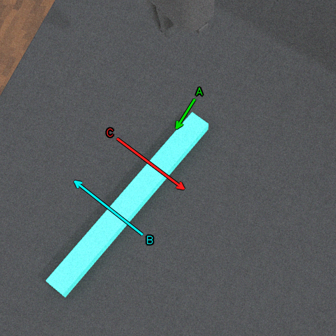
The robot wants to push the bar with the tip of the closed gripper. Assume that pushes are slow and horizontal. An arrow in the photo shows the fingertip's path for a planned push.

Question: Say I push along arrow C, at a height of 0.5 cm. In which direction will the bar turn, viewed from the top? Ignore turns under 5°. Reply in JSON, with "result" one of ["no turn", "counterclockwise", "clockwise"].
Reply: {"result": "clockwise"}
